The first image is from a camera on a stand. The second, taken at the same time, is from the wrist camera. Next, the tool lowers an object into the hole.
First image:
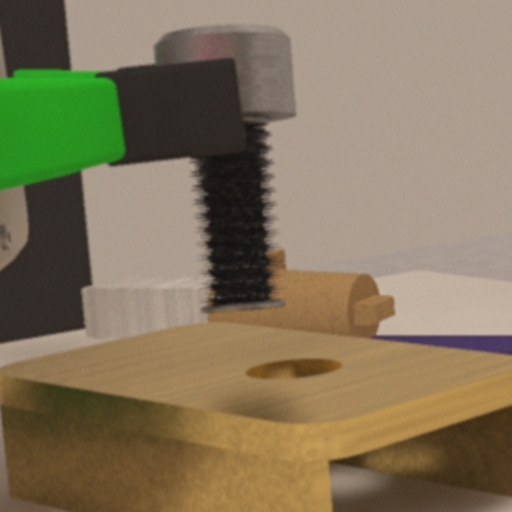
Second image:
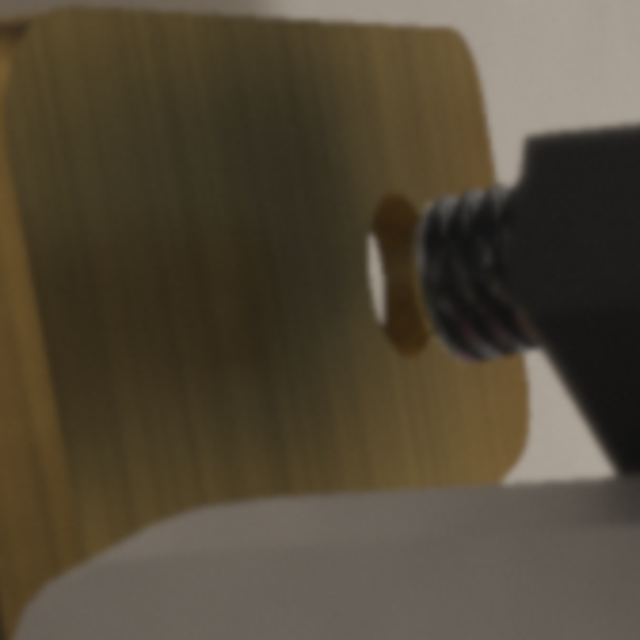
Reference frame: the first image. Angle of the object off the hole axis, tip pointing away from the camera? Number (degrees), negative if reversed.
-9
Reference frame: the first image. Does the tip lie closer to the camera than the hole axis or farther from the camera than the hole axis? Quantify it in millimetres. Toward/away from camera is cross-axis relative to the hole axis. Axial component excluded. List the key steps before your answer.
The first image: tip at (243,310), hole at (293,368)
The second image: tip at (452,281), hole at (404,274)
Let g be the gap along the axis, d the offset away from the first image's camera, and s the offset to the right in the first image
s ≈ -8.2 mm
In the first image it looks 11.3 mm out along the axis: 0.98 g + 0.2 d = 11.3
In the second image it looks 1.2 mm across the axis (down is positive): -0.54 d - 0.84 s = 1.2
Solving: g = 9.4 mm, d = 10.5 mm
Answer: farther, 10.5 mm
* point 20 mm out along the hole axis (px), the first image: (285,257)
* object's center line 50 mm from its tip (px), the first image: (221,37)
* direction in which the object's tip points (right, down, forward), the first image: [0.08, 1.00, 0.00]
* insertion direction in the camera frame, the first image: [0.06, 0.99, 0.15]
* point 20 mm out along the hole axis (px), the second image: (594,250)
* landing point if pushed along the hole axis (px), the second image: (352,294)
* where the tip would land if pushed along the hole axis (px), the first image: (247,361)
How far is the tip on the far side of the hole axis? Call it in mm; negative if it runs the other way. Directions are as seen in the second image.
-13.2
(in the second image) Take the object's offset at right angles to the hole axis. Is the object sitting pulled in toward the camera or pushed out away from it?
Pulled in toward the camera, 13.2 mm.
